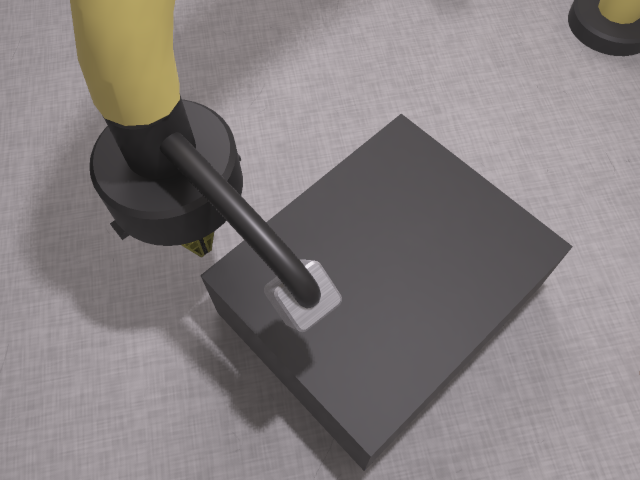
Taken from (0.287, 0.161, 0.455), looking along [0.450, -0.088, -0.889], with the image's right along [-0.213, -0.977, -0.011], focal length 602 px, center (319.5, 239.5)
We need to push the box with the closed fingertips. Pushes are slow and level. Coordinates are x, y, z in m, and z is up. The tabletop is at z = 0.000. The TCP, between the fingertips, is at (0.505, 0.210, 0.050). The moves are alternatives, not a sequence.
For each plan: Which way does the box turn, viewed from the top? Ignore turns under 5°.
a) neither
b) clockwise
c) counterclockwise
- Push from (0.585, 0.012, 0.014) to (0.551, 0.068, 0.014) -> c
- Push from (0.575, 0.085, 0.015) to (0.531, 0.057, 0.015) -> b
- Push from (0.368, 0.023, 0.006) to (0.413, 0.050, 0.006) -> a
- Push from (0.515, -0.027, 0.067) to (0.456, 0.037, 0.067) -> b
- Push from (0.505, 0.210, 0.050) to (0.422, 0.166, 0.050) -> c
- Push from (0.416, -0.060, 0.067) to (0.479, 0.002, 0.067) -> c
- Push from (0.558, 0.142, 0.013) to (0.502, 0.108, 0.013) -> a
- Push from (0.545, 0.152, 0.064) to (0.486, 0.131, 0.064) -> c
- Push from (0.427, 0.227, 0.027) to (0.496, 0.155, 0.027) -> b
